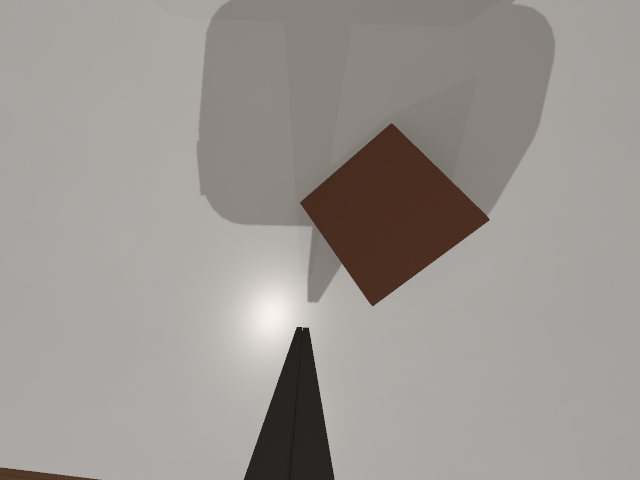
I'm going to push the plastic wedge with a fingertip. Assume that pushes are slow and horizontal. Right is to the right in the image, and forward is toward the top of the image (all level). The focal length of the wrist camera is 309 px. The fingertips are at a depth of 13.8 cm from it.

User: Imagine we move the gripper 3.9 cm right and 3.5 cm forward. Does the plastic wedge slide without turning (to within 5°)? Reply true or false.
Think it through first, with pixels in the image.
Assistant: The push goes from [302, 340] to [394, 268].
In the image, it goes mostly right.
The center of mass is at [388, 217]. Projected to the push's height, it's at [393, 223].
The push's line passes below the center of mass.
Pushing right, below the center of mass, turns it counterclockwise.
Answer: false
